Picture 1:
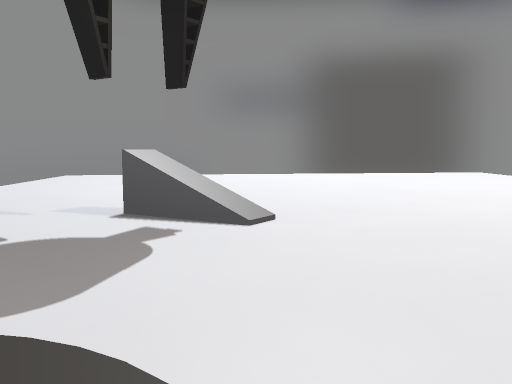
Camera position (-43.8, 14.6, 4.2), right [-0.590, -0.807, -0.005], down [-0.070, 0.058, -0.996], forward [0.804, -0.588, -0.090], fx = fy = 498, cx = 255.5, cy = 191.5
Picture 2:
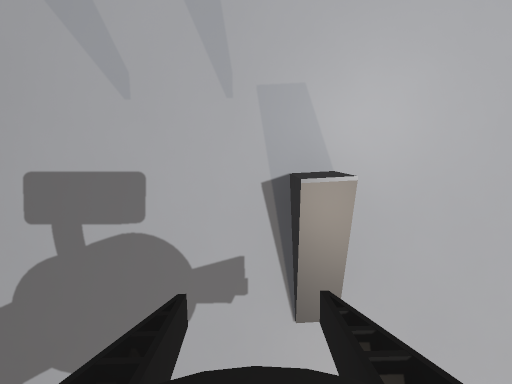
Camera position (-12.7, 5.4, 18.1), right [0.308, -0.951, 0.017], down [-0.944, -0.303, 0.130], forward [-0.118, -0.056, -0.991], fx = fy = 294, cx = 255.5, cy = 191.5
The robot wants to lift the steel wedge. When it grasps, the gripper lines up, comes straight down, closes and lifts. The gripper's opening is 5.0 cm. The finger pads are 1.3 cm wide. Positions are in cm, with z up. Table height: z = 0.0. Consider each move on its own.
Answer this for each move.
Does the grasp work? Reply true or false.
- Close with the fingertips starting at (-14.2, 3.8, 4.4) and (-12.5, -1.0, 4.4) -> false
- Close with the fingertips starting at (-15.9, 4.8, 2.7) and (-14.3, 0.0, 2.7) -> false
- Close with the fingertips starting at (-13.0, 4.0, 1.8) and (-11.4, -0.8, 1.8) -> true
